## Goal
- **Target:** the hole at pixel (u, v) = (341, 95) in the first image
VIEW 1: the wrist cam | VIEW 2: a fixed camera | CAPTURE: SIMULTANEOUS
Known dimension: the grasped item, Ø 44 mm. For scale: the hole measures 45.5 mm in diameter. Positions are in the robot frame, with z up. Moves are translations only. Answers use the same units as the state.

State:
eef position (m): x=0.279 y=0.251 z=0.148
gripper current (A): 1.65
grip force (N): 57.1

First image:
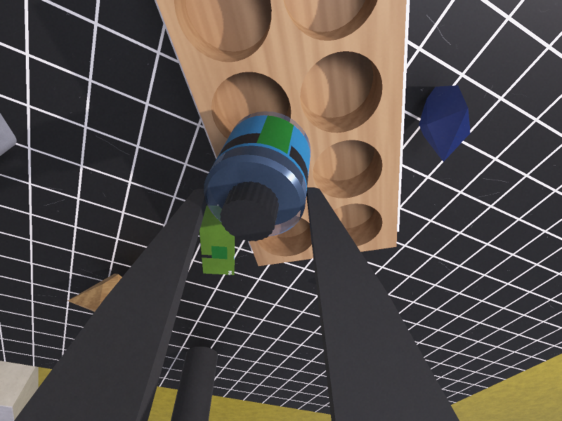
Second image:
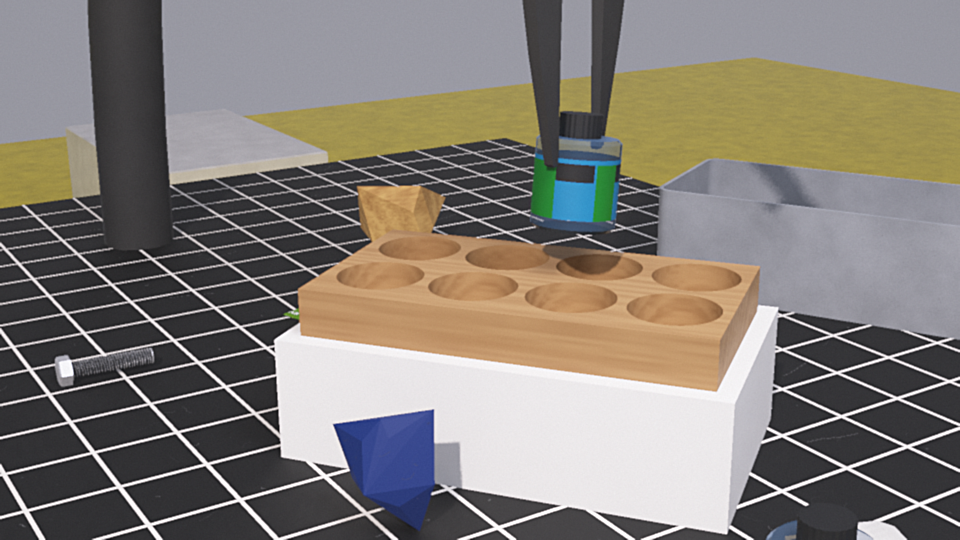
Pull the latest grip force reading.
57.1 N
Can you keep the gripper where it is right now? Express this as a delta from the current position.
x=0.000 y=0.000 z=0.000
